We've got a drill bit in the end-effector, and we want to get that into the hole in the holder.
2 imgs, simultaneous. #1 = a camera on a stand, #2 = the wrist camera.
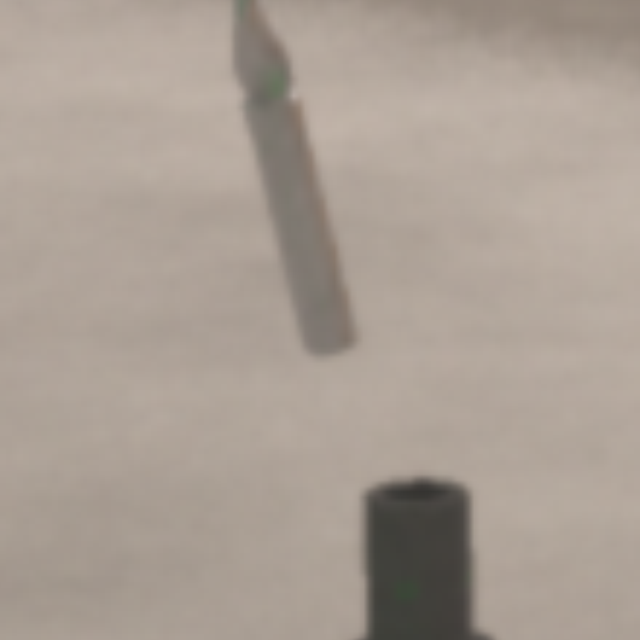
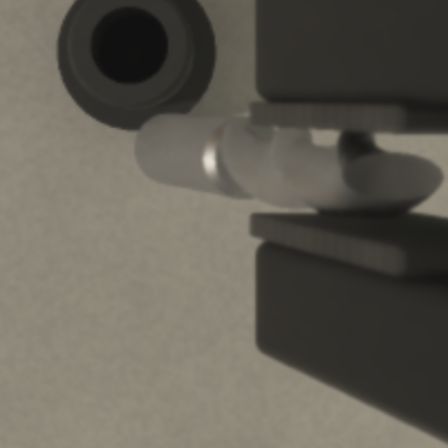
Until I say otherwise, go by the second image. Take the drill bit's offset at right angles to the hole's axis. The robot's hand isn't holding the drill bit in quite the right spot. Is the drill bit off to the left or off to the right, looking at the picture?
It's off to the right.
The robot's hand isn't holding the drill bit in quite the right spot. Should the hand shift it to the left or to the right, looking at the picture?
It should shift it to the left.
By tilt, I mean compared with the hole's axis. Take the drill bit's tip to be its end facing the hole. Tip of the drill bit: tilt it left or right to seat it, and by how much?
Right by 12.6°
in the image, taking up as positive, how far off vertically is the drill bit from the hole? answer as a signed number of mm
-8.5 mm
